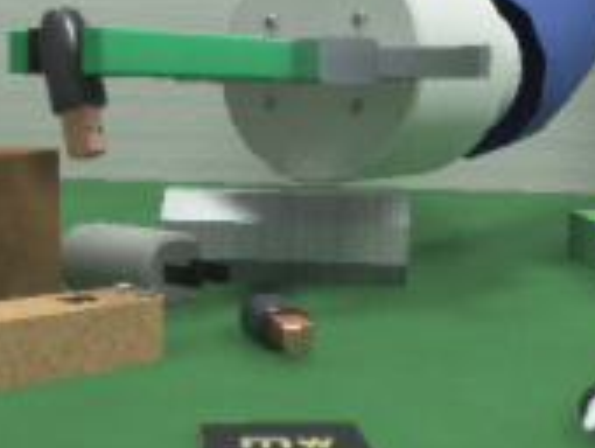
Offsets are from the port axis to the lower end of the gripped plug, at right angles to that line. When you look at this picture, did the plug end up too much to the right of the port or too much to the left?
right

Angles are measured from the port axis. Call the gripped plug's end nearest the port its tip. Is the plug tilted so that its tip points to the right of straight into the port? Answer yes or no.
yes

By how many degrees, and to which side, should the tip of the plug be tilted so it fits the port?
11.4° to the left

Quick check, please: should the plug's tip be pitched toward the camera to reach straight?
No

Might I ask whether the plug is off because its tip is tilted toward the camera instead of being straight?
Yes

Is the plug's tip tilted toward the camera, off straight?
Yes.
